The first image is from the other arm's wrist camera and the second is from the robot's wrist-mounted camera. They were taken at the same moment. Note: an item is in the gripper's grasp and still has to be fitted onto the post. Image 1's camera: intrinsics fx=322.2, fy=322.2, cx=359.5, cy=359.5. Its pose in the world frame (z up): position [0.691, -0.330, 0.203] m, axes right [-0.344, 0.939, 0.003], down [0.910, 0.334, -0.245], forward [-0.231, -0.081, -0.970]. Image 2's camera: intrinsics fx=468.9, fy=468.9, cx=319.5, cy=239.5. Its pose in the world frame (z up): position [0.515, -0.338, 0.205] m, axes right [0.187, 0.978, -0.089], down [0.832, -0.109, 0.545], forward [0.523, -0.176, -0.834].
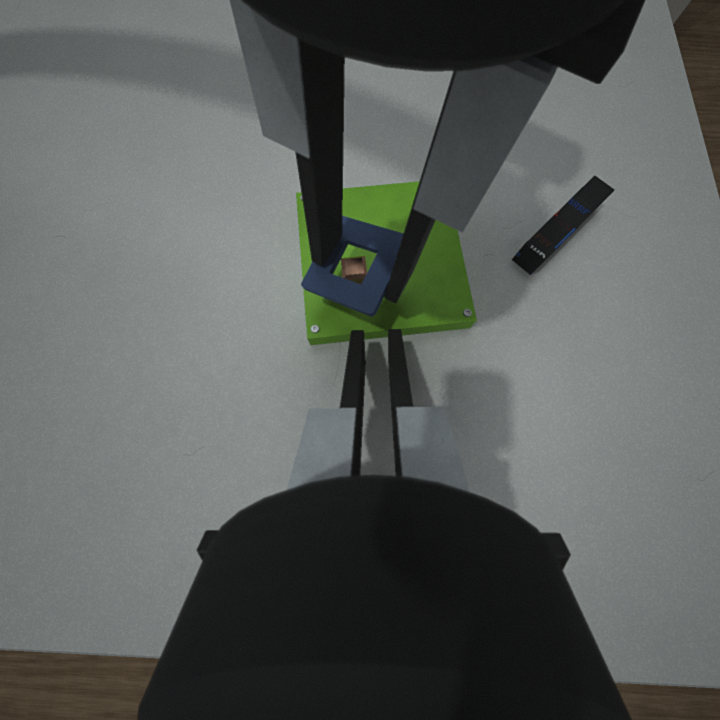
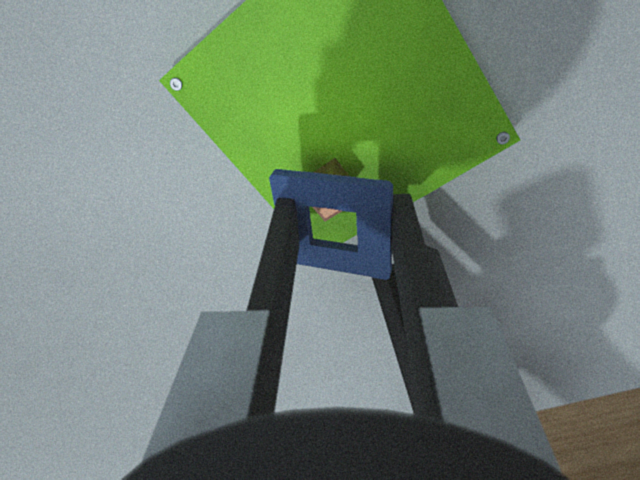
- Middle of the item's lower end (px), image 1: (355, 265)
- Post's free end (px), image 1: (354, 266)
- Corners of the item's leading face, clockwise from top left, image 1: (339, 218), (412, 240), (373, 318), (303, 289)
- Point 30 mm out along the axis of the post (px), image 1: (353, 232)
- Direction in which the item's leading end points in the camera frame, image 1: [0.28, 0.21, 0.94]
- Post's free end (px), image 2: (327, 203)
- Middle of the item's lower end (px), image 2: (335, 222)
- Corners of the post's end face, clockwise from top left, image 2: (310, 200), (330, 187), (345, 206), (325, 218)
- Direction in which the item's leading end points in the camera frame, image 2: [0.31, -0.65, 0.69]
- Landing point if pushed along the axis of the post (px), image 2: (336, 211)
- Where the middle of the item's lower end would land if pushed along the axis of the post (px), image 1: (355, 273)
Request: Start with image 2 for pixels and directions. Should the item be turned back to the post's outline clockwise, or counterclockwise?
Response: counterclockwise
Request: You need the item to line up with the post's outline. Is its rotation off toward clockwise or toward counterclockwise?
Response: It's off toward clockwise.
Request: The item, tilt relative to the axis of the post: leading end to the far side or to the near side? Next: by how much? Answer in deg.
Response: Near side, 11 degrees
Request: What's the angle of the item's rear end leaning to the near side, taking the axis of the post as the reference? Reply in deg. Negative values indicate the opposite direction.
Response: -11
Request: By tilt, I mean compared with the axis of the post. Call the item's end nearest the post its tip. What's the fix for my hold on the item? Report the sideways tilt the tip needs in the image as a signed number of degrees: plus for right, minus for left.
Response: -12°
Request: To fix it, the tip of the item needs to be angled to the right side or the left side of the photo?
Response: It needs to be angled to the left side.
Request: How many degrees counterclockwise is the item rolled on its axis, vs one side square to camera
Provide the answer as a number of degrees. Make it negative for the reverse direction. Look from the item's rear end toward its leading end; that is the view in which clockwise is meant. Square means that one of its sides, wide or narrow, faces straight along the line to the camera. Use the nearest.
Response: 23
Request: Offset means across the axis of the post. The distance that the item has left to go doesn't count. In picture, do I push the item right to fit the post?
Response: No
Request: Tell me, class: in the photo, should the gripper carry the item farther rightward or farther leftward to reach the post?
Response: It should carry it farther leftward.
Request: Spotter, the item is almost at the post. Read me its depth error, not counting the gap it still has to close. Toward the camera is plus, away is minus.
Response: -3 mm
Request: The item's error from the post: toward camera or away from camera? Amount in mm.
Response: Away from camera, 3 mm.
